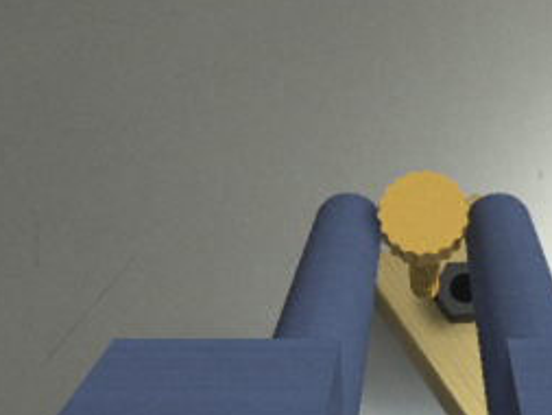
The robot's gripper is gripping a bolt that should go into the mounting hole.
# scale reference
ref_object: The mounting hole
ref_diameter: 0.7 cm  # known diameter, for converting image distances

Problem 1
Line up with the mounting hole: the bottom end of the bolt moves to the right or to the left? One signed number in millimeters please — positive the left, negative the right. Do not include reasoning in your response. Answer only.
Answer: -8.7

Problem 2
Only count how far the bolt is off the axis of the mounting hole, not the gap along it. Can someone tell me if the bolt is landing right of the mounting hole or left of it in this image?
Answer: It's landing left of it.

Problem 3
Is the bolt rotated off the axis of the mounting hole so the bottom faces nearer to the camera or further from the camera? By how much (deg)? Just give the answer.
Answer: further, 0.7°

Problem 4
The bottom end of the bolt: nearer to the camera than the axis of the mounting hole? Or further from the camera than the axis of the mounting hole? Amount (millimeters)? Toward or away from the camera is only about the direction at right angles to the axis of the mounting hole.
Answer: nearer, 3.0 mm

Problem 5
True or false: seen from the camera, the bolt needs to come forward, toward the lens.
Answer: False
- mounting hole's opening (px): (465, 288)
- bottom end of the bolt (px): (424, 286)
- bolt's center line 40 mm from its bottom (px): (423, 214)
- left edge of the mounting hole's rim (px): (449, 286)
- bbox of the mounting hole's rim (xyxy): [449, 272, 480, 303]
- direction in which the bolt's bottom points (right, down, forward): [0.01, 0.34, 0.94]
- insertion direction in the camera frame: [0.00, 0.35, 0.94]
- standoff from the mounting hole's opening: 8.6 mm
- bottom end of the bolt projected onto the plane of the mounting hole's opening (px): (424, 297)
